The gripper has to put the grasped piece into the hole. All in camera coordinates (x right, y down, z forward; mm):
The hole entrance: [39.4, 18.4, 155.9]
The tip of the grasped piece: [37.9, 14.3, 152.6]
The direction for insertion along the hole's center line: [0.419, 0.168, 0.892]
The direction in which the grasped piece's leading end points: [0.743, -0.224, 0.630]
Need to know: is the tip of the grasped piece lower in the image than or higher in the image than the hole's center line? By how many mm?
higher, 3 mm
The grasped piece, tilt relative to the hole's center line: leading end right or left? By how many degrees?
right, 25.6 degrees
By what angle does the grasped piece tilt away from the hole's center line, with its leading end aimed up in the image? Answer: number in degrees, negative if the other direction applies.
+19.7
